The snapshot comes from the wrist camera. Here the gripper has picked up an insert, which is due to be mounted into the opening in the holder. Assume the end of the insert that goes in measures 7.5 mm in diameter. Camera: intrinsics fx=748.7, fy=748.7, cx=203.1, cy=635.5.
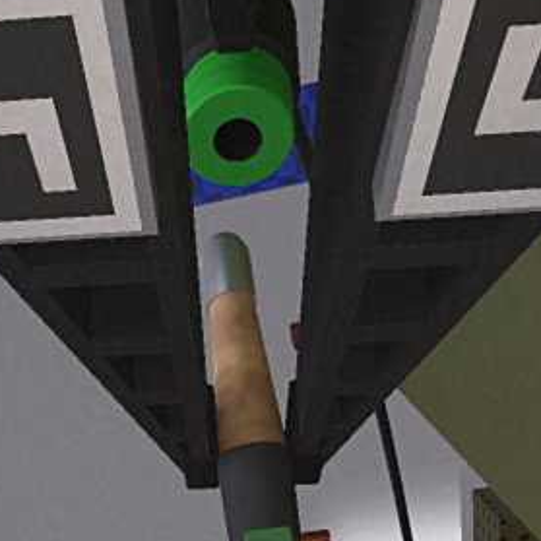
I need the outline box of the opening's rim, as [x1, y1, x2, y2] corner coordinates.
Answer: [214, 119, 260, 160]
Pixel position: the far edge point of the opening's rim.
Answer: (238, 160)
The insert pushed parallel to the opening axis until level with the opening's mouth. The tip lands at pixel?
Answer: (218, 109)
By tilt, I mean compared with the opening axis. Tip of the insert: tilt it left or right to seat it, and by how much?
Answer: Right by 5.4°
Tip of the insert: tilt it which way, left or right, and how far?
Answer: 5.4° to the right
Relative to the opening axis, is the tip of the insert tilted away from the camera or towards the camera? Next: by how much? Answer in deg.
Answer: Towards, 3.6°
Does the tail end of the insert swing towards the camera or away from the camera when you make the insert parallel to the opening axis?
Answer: Towards
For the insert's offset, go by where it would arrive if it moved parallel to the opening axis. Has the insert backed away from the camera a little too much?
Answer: No
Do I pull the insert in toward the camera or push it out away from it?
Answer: Push it out away from the camera, 6.0 mm.
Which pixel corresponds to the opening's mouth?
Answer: (237, 140)
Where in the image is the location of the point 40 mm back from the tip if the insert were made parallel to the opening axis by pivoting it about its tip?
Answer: (231, 488)
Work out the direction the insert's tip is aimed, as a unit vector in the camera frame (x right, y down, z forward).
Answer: [-0.12, -0.97, 0.19]
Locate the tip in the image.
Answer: (223, 244)
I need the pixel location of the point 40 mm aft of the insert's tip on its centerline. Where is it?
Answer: (258, 493)
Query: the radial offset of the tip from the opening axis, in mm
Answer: 6.6 mm
